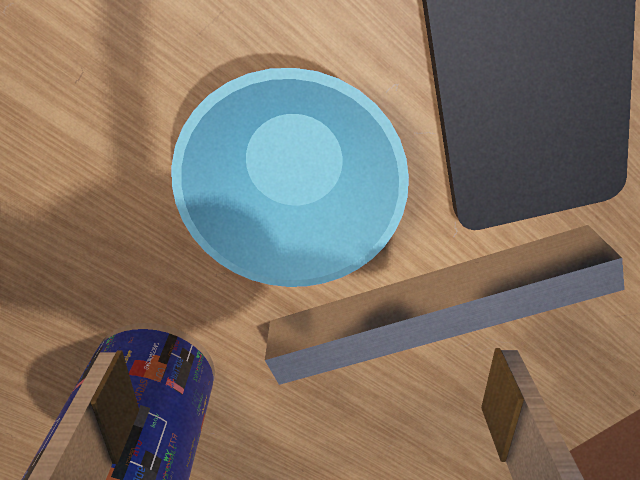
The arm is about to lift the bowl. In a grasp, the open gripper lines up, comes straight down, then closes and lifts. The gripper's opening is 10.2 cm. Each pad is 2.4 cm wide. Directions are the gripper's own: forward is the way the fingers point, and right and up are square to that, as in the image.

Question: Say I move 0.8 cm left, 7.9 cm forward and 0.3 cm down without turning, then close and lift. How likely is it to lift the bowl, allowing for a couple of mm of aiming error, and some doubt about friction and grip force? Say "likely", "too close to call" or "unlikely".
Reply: too close to call

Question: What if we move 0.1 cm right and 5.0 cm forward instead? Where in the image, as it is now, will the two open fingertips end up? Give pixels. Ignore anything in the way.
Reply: [180, 281] and [450, 279]

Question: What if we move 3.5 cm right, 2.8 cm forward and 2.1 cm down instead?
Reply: [266, 364] and [550, 362]

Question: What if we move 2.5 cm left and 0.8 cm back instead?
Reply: [27, 404] and [402, 402]
